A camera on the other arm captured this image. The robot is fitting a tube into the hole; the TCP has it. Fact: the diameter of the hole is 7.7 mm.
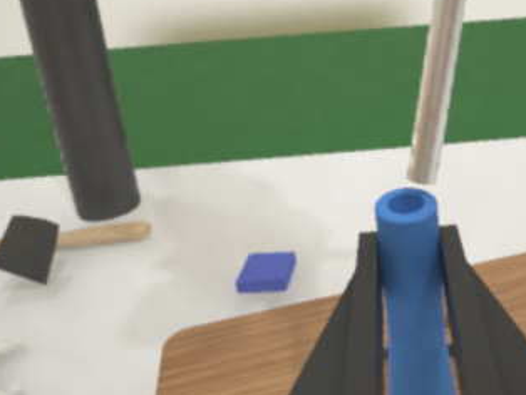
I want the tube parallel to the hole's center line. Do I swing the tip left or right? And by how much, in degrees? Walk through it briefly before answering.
Tip at (421, 180)
30 mm back along its center line: (444, 36)
If it were straight, that would be at (411, 42)
The difference has a component of 34.5 px right
At about 5.17 px/mm, that's 34.5 / 5.17 = 6.7 mm
Its back end leans asin(6.7 / 30) = 13° that way, so its tip points left
=> Right, 13°
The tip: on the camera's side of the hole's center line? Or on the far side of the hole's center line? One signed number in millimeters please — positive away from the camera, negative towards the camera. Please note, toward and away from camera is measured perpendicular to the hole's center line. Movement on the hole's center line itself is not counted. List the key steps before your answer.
Tip at (421, 180), hole at (405, 203)
Gap along the axis ≈ 2.7 mm
Pushed straight in, it lands at (422, 191)
Its miss has a component of 10.4 px away from the camera
Scale that way ≈ 2.6 px/mm
Offset = 10.4 / 2.6 = 4.0 mm
=> 4.0
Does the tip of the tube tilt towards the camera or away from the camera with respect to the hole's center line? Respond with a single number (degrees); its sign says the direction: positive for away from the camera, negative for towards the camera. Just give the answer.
-16
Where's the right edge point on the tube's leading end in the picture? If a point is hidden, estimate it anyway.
(436, 182)
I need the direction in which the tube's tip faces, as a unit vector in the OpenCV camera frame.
[-0.15, 0.97, 0.17]
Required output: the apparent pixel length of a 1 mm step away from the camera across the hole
2.7
